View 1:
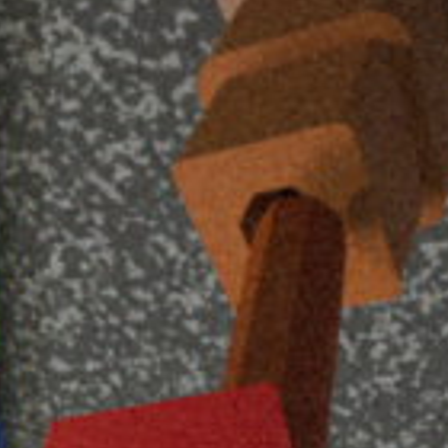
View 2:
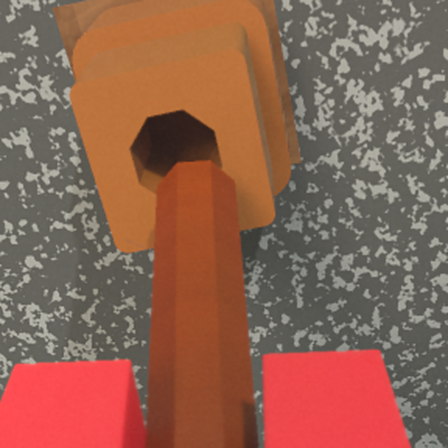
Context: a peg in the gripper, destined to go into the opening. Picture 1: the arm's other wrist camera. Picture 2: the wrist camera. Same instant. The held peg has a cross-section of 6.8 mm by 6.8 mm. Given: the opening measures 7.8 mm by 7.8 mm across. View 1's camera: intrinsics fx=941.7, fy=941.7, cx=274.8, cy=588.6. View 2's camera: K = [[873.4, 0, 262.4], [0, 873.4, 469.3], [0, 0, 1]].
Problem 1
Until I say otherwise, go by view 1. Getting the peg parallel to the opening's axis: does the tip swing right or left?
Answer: right
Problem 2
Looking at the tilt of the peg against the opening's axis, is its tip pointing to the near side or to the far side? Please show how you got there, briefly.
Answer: If it were straight, the peg would be seen about 36° from end-on
It's seen about 30° from end-on
Its tail end leans 36 - 30 = 6° to the near side, so its tip points to the far side
Final answer: far side
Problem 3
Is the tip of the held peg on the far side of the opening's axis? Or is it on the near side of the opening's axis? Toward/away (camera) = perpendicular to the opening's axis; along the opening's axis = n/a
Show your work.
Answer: View 1: tip at (301, 238), opening at (288, 233)
View 2: tip at (197, 198), opening at (176, 157)
Let g be the gap along the axis, d the offset away from view 1's camera, and s the offset to the right in view 1
s ≈ 1.2 mm
In view 1 it looks -0.1 mm out along the axis: 0.58 g + 0.81 d - 0.01 s = -0.1
In view 2 it looks 2.6 mm across the axis (right is positive): -0.98 d - 0.19 s = 2.6
Solving: g = 3.9 mm, d = -2.9 mm
Final answer: near side
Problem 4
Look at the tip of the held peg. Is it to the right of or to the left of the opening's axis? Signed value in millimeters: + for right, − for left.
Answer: 1.2
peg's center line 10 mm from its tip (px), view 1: (289, 312)
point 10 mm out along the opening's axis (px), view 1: (257, 308)
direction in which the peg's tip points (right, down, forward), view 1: [0.10, -0.76, 0.64]
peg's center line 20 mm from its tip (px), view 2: (200, 332)
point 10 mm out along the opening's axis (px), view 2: (167, 194)
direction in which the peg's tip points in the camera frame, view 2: [-0.06, -0.70, 0.71]
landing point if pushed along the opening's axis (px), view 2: (199, 184)
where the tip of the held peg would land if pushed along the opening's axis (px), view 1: (312, 210)
